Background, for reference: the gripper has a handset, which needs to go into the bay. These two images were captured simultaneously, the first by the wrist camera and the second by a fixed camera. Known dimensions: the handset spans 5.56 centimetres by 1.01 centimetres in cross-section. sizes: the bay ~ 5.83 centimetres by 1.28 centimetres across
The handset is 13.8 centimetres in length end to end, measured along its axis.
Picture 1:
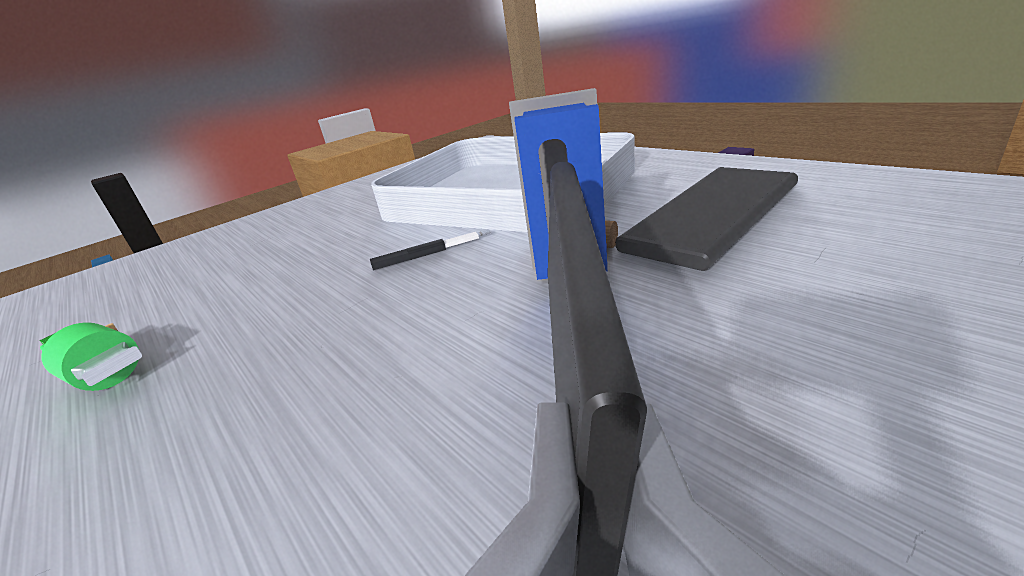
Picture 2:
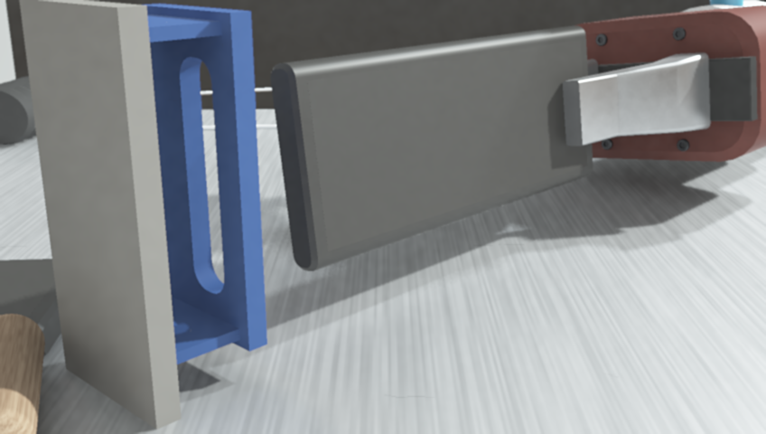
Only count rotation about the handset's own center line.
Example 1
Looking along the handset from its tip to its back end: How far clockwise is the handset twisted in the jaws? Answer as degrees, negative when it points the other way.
0

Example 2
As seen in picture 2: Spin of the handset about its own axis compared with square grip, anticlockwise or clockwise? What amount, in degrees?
0°
